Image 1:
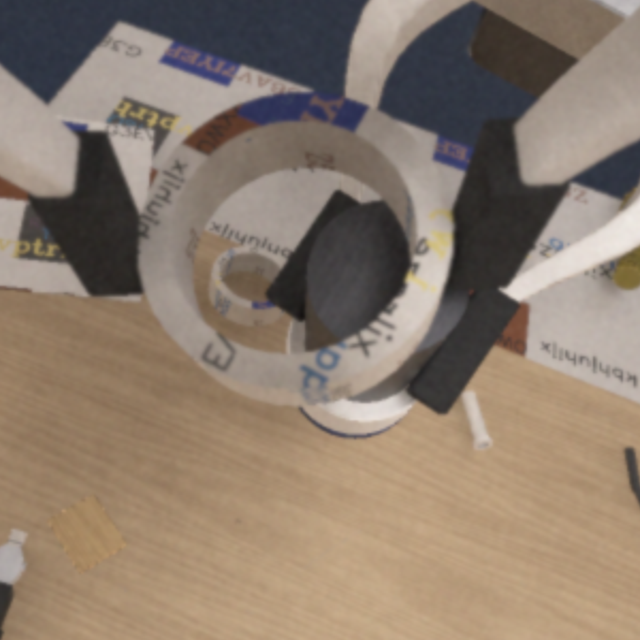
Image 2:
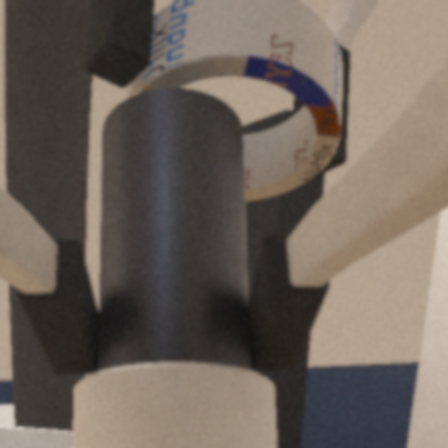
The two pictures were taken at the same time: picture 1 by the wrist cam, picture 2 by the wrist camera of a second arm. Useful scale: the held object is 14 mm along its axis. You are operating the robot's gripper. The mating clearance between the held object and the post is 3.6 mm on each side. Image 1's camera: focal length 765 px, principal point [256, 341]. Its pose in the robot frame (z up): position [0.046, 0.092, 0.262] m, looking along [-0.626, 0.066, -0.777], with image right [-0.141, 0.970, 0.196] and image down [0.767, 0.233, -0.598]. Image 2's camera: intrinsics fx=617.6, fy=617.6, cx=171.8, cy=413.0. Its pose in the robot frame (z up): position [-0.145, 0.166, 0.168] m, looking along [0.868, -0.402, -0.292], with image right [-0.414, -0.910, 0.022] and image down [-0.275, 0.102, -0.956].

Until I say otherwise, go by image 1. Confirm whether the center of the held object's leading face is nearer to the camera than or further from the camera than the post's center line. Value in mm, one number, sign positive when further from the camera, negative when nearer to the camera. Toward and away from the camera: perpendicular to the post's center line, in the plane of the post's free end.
-2.7
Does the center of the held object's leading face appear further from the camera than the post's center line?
No
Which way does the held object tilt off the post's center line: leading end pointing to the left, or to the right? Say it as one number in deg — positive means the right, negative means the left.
5
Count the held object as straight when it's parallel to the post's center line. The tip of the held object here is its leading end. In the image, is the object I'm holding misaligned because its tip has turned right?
Yes
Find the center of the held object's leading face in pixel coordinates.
[300, 268]
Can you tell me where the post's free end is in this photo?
[388, 275]
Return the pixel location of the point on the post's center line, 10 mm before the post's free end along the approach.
[396, 253]
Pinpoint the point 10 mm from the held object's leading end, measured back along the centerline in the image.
[293, 243]
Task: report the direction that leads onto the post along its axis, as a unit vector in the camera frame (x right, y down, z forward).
[0.05, 0.23, 0.97]
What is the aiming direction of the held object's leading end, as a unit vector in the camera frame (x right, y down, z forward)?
[0.15, 0.24, 0.96]
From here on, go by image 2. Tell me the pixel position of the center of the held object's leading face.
[229, 141]
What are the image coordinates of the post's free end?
[172, 137]
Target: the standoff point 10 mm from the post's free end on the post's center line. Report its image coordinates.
[172, 87]
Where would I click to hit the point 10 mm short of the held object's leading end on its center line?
[232, 96]
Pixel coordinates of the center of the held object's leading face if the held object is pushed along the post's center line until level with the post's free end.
[230, 162]
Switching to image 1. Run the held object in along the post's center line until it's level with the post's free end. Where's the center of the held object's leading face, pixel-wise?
[300, 277]
